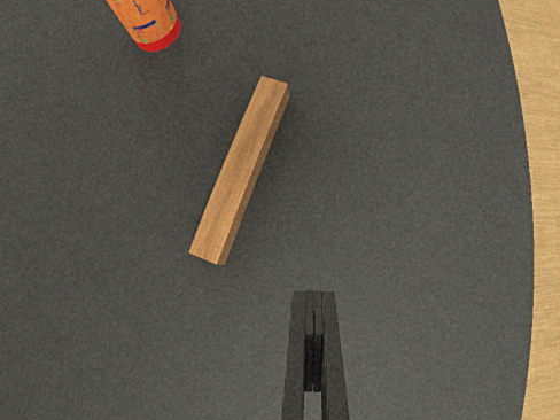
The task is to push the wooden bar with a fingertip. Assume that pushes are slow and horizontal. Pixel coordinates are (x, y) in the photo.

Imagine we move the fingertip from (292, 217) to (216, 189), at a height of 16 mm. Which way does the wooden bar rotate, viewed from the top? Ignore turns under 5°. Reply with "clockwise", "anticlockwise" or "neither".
clockwise
